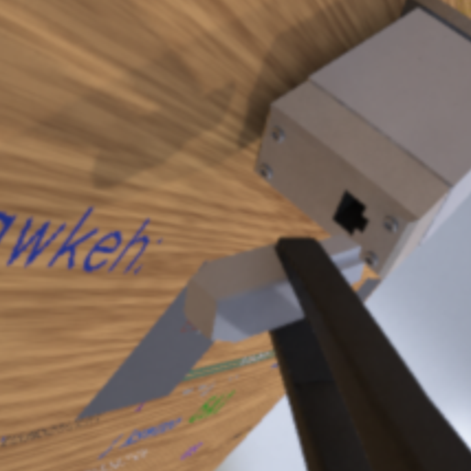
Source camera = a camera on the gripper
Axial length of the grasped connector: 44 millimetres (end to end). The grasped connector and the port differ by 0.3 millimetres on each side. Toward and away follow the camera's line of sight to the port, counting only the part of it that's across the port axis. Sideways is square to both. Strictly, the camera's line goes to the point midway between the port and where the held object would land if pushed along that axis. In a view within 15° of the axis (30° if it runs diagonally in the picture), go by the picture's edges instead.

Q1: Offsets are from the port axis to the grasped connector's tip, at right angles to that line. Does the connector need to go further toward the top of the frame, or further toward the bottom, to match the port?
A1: Further toward the top

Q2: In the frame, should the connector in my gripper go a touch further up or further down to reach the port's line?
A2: up

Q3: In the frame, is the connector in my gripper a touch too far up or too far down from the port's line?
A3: down

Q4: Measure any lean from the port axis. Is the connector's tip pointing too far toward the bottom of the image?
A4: Yes

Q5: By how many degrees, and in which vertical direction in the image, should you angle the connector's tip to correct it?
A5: 17° up

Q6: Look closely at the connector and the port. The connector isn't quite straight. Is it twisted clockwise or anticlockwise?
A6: anticlockwise

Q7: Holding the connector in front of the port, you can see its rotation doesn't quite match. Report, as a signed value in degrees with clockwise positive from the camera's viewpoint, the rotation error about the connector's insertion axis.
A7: -20 degrees

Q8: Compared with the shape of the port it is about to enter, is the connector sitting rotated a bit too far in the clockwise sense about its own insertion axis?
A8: No

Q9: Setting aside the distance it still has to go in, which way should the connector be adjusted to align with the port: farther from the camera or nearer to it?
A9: Farther
